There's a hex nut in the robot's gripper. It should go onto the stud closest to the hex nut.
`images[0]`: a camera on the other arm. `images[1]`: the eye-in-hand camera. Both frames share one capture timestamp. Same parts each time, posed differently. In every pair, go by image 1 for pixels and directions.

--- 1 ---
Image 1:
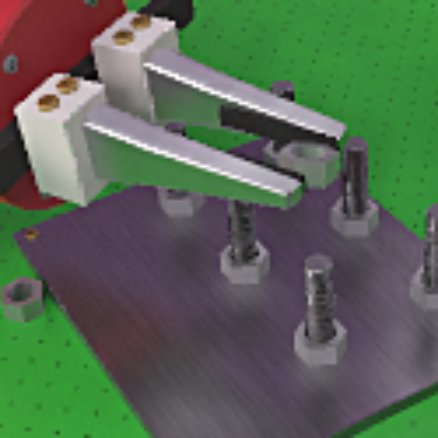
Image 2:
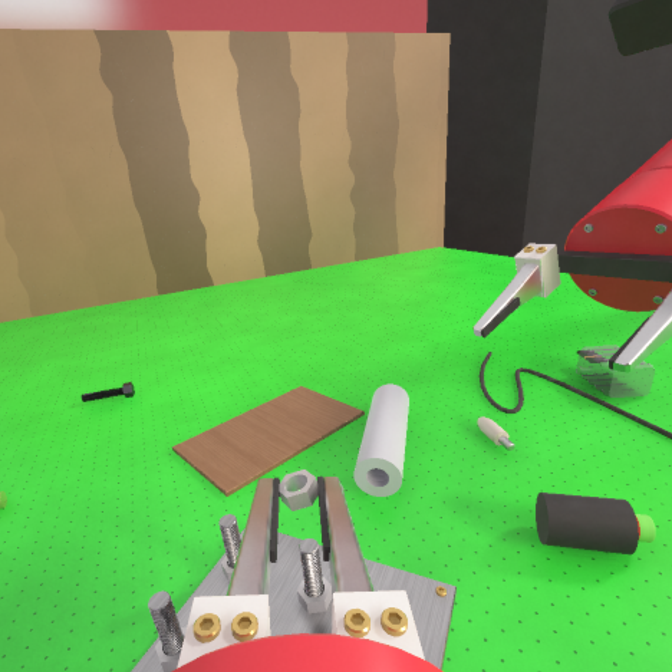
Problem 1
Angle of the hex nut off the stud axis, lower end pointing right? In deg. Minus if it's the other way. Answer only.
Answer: -6
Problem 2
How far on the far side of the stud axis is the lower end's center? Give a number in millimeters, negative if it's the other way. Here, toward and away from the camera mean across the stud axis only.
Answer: 1.3
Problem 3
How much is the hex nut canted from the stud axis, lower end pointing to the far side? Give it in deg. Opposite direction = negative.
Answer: -11
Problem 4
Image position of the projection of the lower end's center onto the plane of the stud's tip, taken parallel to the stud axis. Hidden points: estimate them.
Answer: (310, 260)

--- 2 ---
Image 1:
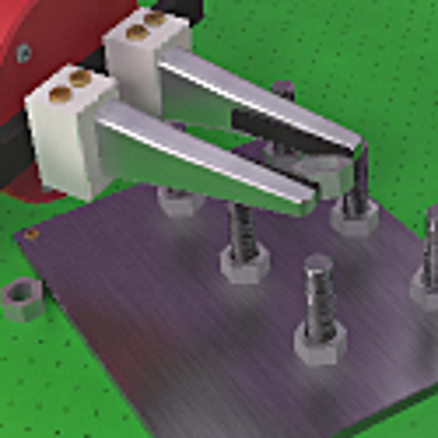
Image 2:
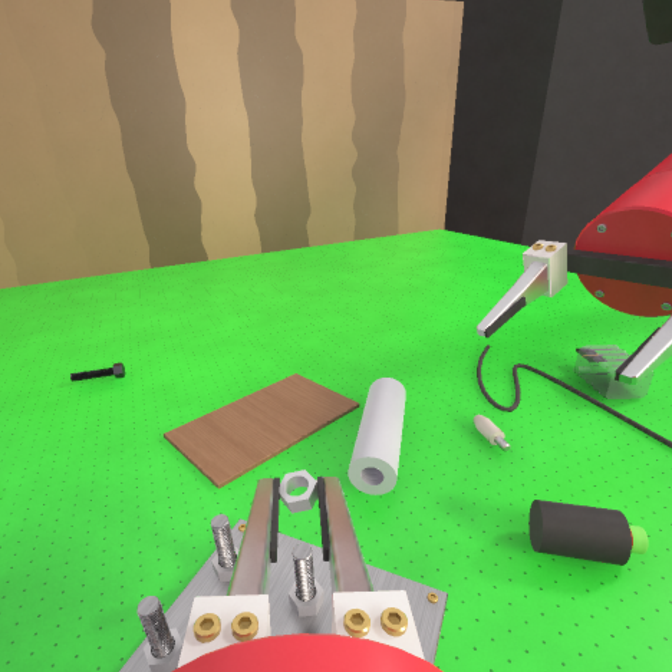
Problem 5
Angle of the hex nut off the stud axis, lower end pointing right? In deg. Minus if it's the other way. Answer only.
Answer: 5
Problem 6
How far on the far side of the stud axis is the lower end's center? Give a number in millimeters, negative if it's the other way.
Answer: -2.6
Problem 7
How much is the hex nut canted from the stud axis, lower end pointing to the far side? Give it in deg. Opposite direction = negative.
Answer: -13
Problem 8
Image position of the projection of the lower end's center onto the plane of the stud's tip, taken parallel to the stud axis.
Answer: (327, 269)
